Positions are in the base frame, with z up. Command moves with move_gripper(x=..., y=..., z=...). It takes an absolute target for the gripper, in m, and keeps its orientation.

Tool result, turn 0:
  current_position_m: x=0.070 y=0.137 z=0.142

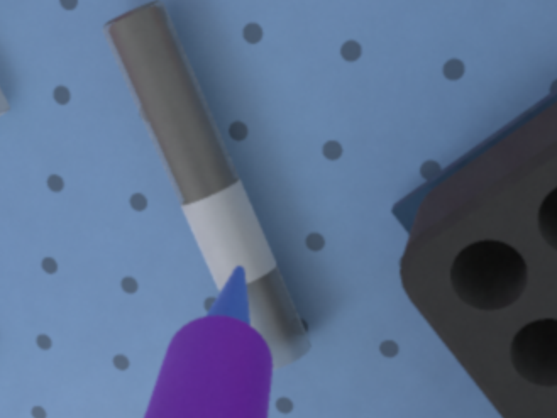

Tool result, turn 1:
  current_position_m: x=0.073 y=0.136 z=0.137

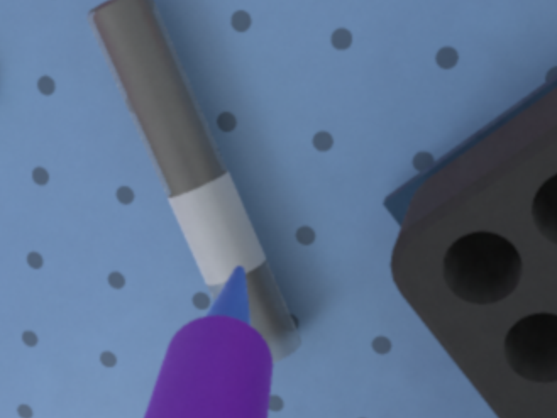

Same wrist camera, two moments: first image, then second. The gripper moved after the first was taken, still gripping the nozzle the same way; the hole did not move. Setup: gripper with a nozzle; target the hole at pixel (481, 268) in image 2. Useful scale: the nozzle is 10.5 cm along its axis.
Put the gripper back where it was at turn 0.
move_gripper(x=0.070, y=0.137, z=0.142)
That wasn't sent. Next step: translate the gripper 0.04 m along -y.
move_gripper(x=0.073, y=0.096, z=0.137)
